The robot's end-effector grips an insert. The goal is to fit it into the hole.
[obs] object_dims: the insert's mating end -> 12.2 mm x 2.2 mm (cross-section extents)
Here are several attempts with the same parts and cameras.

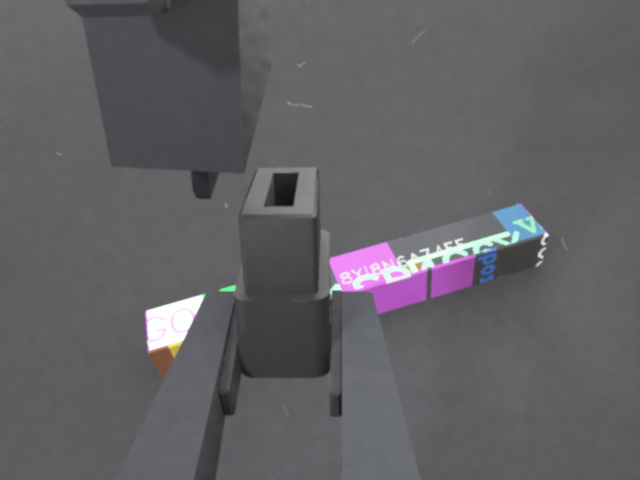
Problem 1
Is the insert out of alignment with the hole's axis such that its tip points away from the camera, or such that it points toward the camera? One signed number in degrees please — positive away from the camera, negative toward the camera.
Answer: 12

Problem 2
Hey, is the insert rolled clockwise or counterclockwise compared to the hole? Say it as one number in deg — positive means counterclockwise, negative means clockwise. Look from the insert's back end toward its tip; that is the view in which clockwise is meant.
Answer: 0

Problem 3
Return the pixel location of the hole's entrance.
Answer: x=282, y=188

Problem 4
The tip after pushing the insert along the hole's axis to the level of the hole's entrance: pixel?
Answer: x=211, y=189

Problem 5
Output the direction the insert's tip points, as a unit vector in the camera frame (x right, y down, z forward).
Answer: [-0.05, 0.80, 0.60]

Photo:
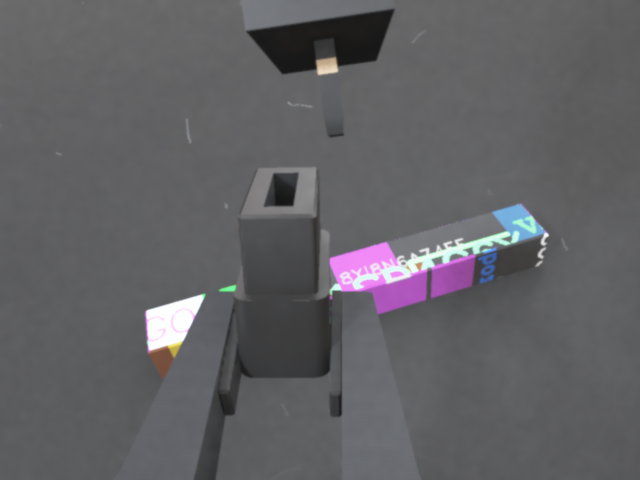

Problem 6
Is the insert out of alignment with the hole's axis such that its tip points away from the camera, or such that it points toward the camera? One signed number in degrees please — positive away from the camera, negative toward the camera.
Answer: -16

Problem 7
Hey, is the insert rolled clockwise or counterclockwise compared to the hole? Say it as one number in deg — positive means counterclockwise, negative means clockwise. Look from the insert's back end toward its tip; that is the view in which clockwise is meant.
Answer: 0

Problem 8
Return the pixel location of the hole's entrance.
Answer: x=282, y=188

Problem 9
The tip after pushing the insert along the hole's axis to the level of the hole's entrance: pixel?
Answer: x=336, y=203

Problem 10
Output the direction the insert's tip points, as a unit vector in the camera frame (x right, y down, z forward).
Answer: [0.13, 0.98, 0.15]

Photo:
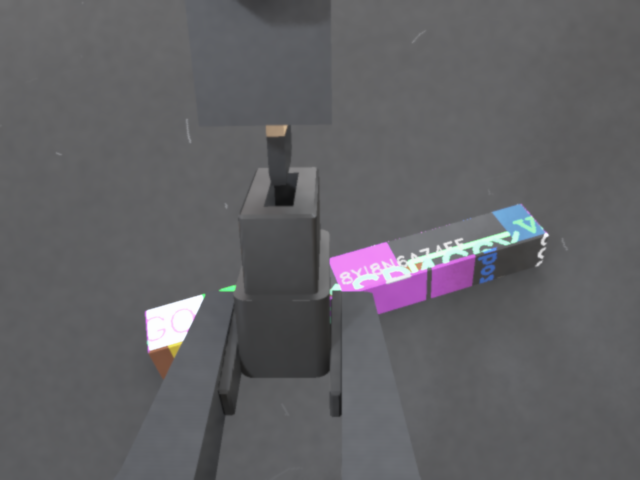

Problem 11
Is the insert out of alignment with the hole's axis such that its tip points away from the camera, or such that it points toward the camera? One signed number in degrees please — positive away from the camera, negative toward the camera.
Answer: 0

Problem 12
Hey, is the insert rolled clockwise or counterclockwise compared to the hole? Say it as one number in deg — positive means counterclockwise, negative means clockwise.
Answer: 0

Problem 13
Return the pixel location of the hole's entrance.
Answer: x=282, y=188

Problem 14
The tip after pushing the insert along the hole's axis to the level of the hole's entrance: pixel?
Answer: x=282, y=188

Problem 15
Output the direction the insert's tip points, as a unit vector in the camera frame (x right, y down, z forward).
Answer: [0.02, 0.91, 0.42]

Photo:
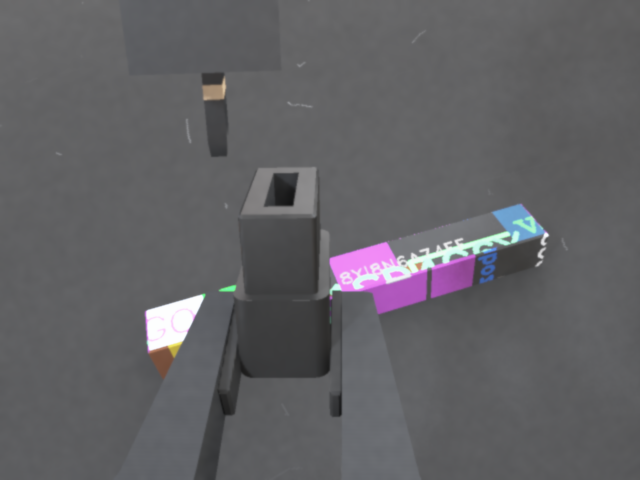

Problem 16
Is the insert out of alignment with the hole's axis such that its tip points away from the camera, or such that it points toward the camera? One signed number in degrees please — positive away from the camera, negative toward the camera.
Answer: -4

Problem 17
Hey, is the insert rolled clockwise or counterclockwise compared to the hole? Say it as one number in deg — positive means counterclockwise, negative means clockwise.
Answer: 9

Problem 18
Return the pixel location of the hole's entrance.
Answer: x=282, y=188

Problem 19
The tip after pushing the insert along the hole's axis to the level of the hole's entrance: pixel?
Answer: x=225, y=202

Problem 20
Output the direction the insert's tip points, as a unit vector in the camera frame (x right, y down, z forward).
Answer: [0.02, 0.93, 0.36]

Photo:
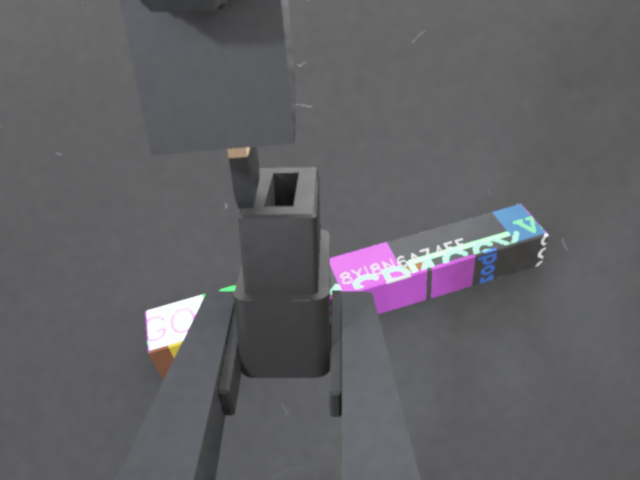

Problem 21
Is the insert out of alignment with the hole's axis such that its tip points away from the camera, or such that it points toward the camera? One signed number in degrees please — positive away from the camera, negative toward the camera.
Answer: 0

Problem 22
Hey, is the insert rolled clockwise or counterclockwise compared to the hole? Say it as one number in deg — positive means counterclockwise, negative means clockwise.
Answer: 3

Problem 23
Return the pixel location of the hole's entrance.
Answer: x=282, y=188

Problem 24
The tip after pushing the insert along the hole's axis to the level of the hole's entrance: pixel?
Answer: x=250, y=202

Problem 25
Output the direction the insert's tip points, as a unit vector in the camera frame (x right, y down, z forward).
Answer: [0.08, 0.90, 0.42]

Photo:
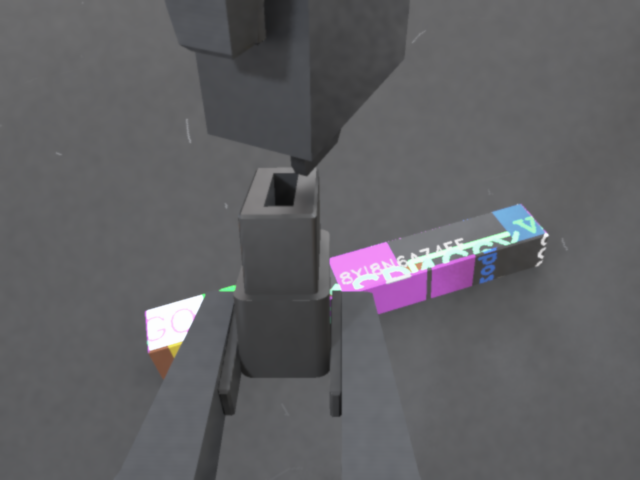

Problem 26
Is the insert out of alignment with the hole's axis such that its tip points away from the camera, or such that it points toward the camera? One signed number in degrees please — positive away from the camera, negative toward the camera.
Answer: 16

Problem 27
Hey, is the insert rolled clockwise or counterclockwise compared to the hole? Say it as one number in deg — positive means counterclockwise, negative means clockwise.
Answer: -25

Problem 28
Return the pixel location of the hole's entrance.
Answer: x=282, y=188

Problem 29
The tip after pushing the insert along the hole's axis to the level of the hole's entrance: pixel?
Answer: x=317, y=173

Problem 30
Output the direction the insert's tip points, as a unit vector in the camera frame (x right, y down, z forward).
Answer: [0.00, 0.76, 0.65]

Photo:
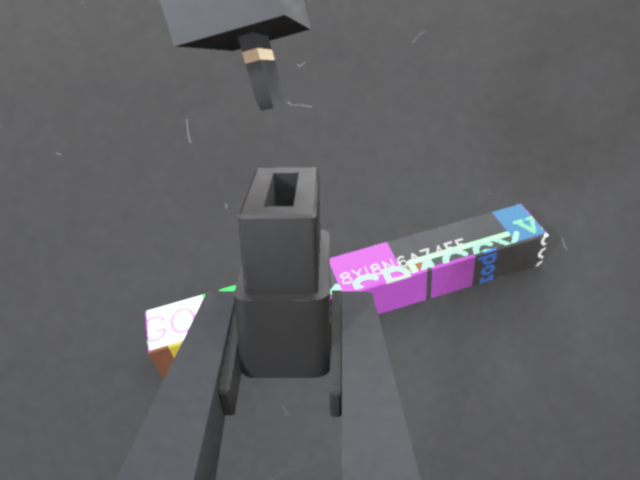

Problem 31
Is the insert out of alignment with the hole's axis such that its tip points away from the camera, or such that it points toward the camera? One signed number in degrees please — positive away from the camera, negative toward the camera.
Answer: -10

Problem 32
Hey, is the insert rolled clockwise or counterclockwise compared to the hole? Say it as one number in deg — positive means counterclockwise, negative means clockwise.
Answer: -3

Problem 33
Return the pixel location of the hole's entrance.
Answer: x=282, y=188

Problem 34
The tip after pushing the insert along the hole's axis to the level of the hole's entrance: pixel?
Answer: x=276, y=165

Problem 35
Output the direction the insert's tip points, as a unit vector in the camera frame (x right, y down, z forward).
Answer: [0.25, 0.93, 0.27]

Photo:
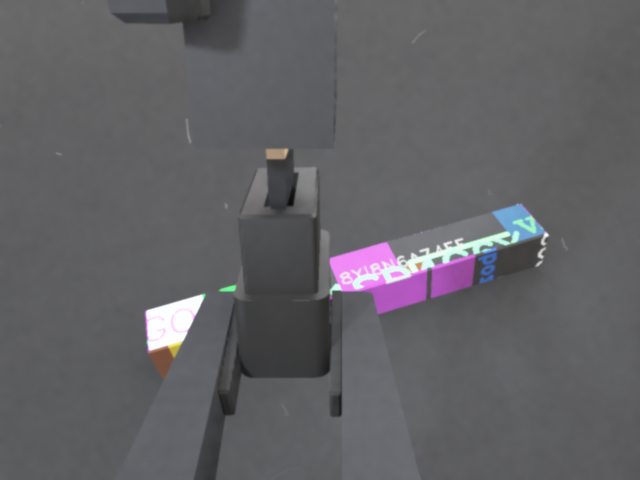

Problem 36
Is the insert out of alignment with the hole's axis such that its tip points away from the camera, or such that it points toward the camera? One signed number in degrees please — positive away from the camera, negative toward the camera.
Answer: -2

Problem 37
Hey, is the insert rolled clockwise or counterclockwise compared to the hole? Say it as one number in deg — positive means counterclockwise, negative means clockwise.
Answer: -1

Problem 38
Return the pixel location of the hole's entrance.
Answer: x=282, y=188

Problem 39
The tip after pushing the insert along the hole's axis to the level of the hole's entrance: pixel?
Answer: x=282, y=198

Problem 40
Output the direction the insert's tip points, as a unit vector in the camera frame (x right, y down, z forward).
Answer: [0.01, 0.92, 0.39]
